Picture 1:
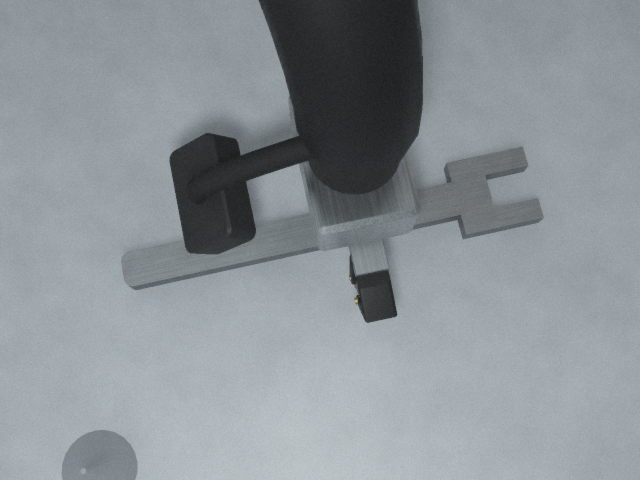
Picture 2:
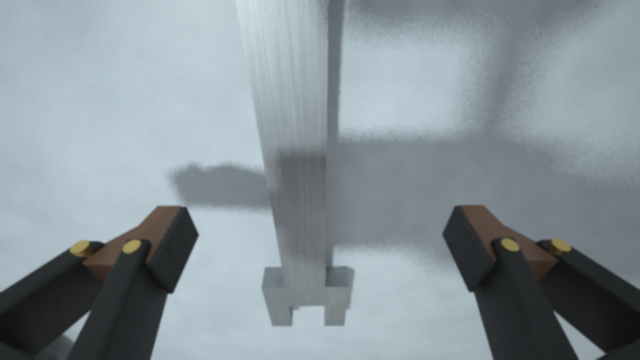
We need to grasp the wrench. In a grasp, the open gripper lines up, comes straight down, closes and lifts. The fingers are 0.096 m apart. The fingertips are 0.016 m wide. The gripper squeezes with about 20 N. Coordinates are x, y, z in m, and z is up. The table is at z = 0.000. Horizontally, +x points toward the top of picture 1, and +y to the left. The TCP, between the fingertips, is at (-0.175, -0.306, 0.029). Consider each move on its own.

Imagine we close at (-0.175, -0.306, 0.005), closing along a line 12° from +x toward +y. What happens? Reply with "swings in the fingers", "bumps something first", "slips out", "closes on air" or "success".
success

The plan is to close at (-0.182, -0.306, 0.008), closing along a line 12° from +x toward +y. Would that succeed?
Yes

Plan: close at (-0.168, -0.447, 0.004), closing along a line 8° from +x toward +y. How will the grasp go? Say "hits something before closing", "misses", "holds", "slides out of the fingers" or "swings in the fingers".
slides out of the fingers

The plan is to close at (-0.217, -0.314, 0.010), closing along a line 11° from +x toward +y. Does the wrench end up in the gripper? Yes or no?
Yes

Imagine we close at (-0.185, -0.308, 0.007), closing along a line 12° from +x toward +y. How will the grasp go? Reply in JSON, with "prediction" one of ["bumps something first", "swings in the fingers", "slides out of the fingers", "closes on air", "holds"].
{"prediction": "holds"}

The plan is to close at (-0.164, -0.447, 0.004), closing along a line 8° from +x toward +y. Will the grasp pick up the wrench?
No.

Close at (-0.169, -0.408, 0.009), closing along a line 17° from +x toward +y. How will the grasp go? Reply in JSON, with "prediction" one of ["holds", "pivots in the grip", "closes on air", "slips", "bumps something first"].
{"prediction": "pivots in the grip"}

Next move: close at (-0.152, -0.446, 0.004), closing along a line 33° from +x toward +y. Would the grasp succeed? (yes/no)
no
